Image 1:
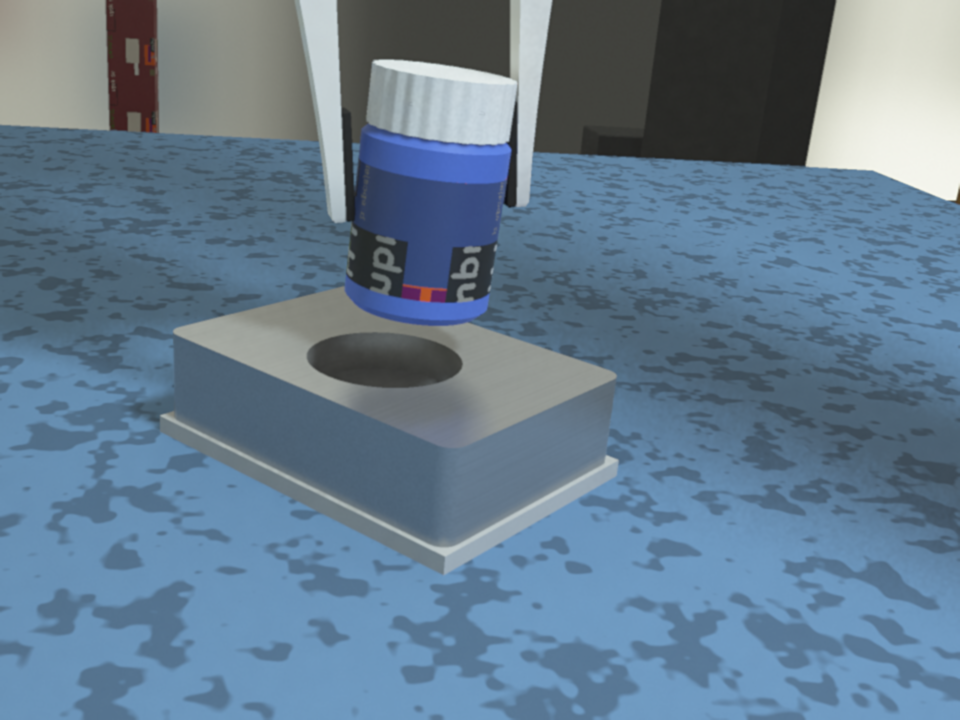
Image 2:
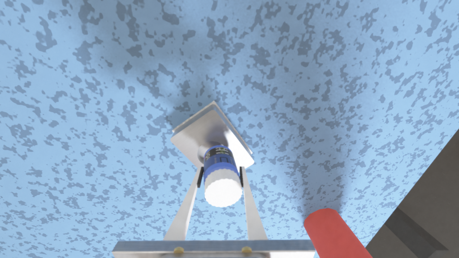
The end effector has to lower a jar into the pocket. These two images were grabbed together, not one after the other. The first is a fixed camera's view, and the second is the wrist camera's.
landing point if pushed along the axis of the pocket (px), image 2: (218, 151)
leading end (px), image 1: (415, 305)
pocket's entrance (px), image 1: (385, 358)
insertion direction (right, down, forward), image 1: [-0.08, 0.93, 0.35]
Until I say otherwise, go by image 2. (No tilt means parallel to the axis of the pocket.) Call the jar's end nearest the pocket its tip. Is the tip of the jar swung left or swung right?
It's swung left.
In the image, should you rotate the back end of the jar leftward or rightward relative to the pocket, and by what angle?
Leftward, 4°
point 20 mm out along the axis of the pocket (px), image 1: (390, 271)
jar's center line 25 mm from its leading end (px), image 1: (429, 194)
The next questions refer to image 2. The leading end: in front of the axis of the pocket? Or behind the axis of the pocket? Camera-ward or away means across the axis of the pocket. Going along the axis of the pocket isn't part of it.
in front
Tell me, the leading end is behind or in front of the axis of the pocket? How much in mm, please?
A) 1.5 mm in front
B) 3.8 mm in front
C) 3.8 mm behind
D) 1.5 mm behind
B
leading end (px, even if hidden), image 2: (218, 157)
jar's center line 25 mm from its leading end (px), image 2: (220, 172)
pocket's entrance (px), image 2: (212, 154)
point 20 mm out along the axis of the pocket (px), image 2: (212, 165)
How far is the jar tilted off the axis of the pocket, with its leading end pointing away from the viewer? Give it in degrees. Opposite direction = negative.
0
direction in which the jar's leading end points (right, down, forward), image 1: [-0.14, 0.93, 0.33]
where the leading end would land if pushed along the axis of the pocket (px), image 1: (412, 351)
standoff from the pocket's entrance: 11.0 mm
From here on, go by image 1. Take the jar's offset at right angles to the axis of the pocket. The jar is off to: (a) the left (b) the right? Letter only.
b
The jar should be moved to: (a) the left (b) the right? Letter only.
a
